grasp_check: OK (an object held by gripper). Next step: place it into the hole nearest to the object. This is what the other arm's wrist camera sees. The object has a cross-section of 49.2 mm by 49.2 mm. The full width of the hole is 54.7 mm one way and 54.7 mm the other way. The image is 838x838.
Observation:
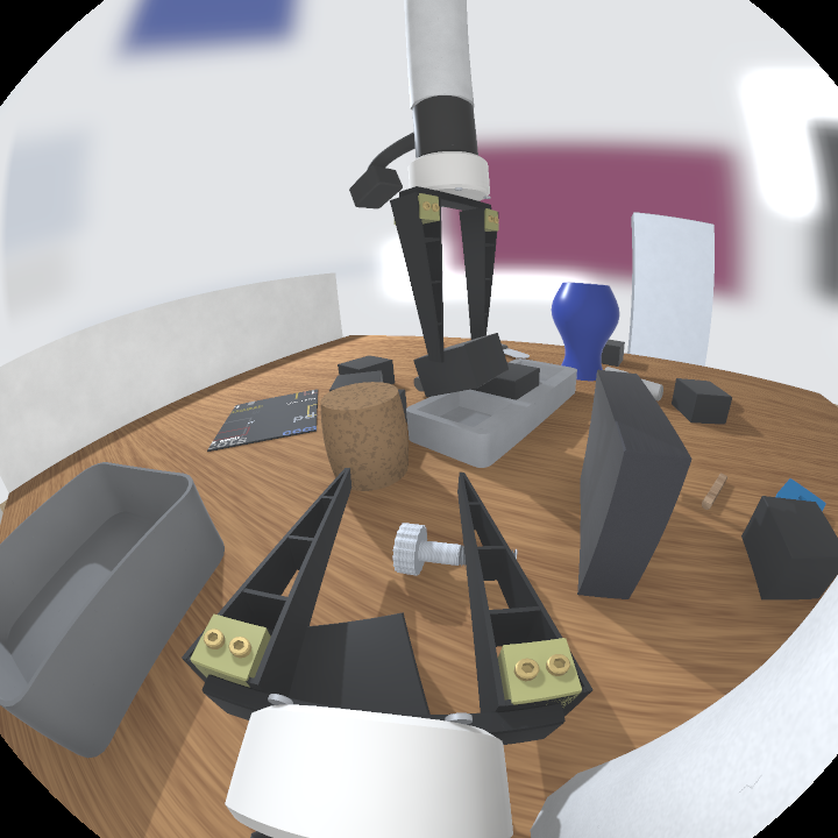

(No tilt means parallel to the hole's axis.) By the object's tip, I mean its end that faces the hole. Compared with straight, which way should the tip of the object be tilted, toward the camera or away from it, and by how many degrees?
Away from the camera, 10°

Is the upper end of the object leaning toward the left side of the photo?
Yes

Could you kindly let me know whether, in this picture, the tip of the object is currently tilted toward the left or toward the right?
The tip is tilted toward the right.

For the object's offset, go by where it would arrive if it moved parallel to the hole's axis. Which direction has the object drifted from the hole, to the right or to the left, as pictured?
It has drifted to the right.

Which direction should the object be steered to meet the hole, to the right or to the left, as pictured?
It should be steered to the left.

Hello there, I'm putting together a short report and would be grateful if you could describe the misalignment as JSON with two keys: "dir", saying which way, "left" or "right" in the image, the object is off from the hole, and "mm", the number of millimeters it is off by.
{"dir": "right", "mm": 3}
